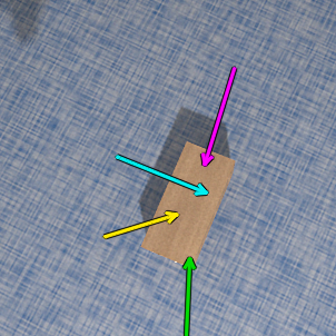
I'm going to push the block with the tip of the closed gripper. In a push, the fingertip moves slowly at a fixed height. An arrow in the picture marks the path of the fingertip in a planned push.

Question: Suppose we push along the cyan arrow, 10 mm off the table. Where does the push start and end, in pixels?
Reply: From [117, 156] to [206, 192]

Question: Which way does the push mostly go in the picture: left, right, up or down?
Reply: right

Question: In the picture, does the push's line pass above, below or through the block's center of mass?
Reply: Above it

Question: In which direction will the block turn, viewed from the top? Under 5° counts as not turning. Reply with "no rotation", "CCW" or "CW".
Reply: CW
